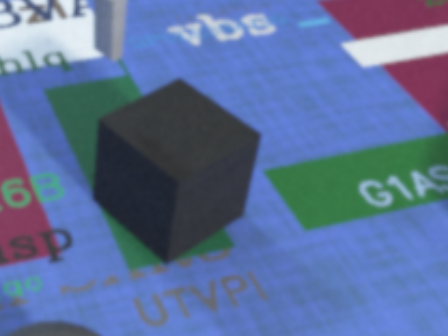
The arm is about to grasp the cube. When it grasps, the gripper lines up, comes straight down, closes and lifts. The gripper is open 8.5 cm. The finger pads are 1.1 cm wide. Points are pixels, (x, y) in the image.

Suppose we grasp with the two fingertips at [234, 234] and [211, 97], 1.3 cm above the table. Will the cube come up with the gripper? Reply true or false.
false
